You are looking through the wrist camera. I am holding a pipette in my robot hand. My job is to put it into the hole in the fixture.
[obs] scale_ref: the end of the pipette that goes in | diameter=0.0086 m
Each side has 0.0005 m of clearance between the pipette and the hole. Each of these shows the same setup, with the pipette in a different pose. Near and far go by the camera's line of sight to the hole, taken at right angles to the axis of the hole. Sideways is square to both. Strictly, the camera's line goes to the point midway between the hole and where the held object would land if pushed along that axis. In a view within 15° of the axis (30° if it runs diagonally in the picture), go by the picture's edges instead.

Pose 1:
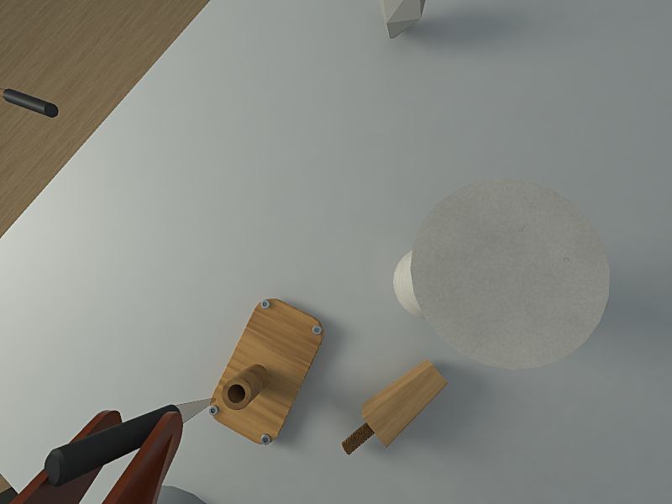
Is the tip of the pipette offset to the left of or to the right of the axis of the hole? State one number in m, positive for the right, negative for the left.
-0.0019

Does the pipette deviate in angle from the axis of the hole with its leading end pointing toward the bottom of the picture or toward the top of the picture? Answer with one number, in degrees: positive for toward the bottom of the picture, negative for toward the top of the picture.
-1

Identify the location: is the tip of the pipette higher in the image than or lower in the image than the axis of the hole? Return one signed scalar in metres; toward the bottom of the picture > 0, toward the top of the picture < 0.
-0.0039

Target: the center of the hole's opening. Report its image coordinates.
[236, 393]

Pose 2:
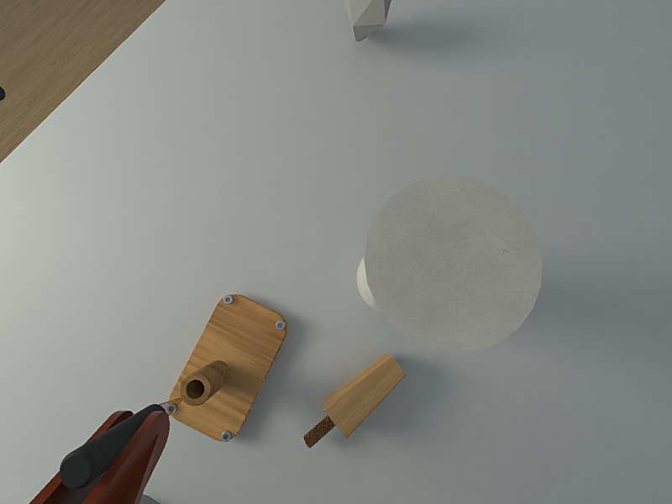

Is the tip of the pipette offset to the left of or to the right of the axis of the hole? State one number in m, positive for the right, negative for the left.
0.0000

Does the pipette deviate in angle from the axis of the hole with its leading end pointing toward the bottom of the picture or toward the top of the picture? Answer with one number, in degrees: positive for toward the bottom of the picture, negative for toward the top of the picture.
0

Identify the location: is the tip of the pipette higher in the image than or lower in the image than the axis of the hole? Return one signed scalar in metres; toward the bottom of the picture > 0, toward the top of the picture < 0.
0.0000

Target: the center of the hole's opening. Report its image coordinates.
[195, 389]

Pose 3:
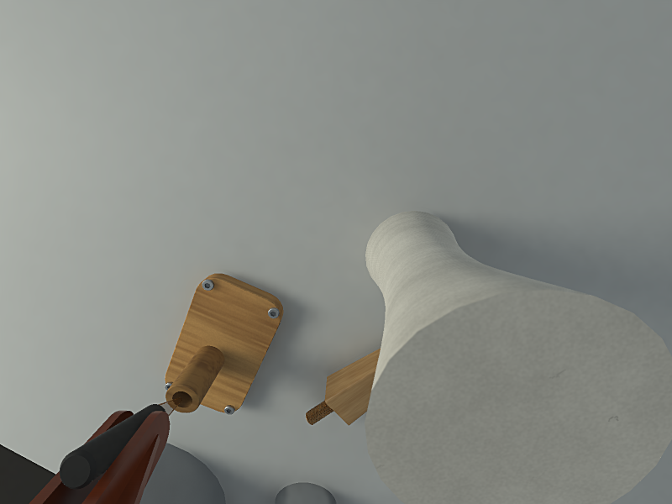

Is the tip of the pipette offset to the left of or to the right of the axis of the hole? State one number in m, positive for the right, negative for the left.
-0.0008

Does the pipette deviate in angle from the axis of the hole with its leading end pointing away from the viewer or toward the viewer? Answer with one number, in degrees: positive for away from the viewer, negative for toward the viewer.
+22

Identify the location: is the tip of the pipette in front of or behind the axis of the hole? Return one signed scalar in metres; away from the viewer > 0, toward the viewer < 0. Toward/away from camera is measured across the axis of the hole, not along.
-0.0012

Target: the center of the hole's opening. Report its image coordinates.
[182, 399]

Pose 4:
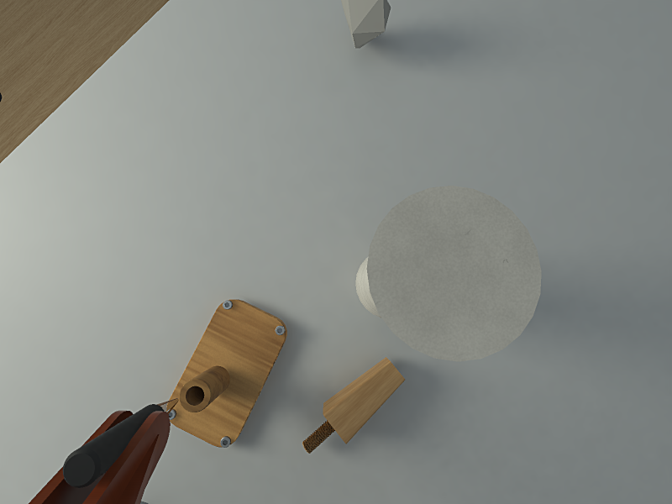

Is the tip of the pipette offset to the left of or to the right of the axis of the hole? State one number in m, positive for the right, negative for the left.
-0.0019

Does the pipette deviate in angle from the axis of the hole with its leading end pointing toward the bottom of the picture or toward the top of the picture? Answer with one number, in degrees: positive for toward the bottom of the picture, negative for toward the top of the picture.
0

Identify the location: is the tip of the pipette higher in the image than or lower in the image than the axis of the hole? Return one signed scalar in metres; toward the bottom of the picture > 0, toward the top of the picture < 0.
-0.0029

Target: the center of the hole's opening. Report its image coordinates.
[195, 395]
